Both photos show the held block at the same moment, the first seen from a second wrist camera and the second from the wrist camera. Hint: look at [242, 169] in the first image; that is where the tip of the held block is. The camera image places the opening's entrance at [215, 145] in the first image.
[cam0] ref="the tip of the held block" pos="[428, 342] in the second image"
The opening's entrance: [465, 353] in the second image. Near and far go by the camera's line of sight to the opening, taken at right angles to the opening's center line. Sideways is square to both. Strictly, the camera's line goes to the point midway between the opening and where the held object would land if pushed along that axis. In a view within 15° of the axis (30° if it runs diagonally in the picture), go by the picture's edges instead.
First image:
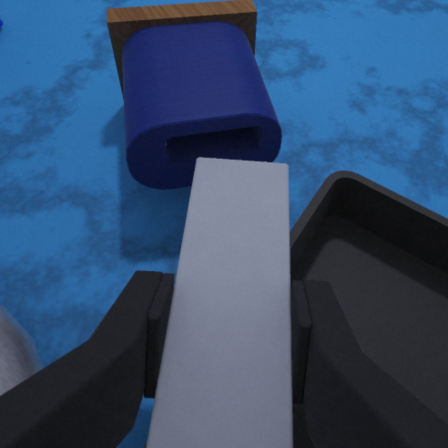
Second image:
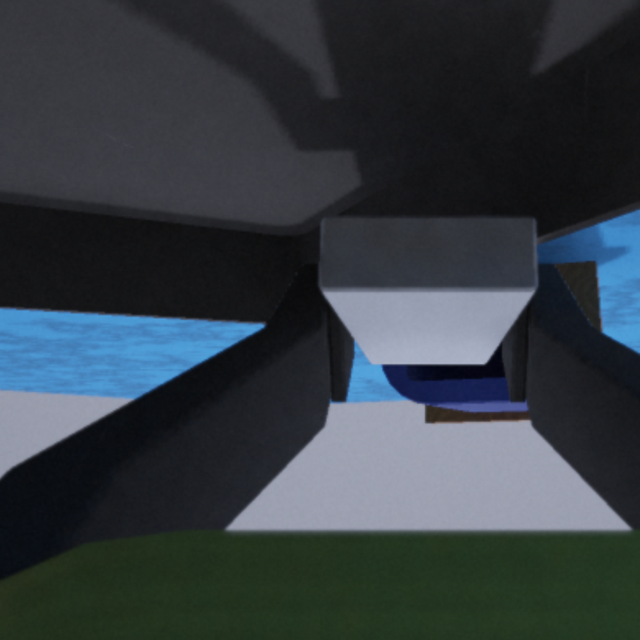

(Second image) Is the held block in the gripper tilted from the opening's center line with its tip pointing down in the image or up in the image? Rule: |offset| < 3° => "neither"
down

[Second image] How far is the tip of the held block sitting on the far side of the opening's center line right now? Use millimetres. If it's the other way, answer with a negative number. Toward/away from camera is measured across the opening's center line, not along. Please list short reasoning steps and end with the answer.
The second image: tip at [428, 342], opening at [465, 353]
The first image: tip at [242, 169], opening at [215, 145]
Let g be the gap along the axis, d the offset away from the second image's camera, and s the offset downward in the second image
s ≈ 1.1 mm
In the second image it looks 8.0 mm out along the axis: 0.24 g + 0.97 d - 0.01 s = 8.0
In the first image it looks 8.3 mm out along the axis: 0.75 g + 0.36 d - 0.55 s = 8.3
Solving: g = 9.0 mm, d = 6.0 mm
So: 6.0

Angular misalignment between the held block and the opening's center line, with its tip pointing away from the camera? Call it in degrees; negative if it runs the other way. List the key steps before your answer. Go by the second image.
Tip at [428, 342]
50 mm back along its center line: [428, 300]
If it were straight, that would be at [341, 305]
The difference has a component of 73.7 px toward the camera
At about 6.17 px/mm, that's 73.7 / 6.17 = 11.9 mm
Its back end leans asin(11.9 / 50) = 14° that way, so its tip points away from the camera
So: 14

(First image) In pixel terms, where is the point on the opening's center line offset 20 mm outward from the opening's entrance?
[228, 203]

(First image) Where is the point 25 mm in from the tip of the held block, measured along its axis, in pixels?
[235, 254]

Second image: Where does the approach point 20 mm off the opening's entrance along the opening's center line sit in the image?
[442, 342]

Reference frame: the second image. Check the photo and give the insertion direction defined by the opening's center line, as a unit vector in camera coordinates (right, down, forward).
[0.27, 0.26, 0.93]

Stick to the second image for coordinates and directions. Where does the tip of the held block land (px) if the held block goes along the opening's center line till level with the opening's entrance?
[439, 347]

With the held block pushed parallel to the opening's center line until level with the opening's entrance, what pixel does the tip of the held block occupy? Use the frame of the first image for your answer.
[235, 145]

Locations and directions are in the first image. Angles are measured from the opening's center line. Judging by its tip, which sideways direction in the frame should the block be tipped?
Left

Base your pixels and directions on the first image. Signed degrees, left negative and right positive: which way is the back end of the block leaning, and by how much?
-15°

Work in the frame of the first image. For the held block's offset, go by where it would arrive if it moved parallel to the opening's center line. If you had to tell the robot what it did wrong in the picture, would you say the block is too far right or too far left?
I'd say it's too far right.

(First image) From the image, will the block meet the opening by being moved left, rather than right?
Yes
